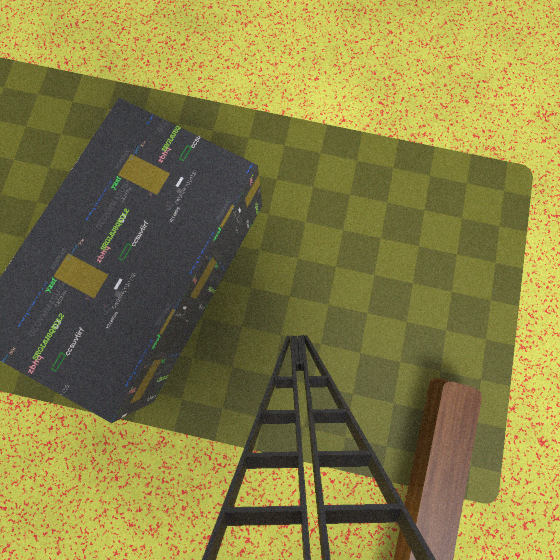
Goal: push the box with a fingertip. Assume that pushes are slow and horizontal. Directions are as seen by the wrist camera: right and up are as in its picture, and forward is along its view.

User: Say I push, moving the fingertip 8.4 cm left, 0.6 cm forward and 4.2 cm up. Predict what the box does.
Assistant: It slides along with almost no turn.

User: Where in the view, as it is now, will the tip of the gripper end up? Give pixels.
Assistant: (135, 256)

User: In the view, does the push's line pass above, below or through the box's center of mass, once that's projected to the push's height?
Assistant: Through it

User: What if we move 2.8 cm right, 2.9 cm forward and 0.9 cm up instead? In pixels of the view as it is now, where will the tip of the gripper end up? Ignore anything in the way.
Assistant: (342, 314)

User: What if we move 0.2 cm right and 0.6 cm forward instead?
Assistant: (299, 336)

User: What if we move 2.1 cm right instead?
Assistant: (339, 338)

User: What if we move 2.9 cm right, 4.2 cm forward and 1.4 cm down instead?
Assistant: (341, 351)
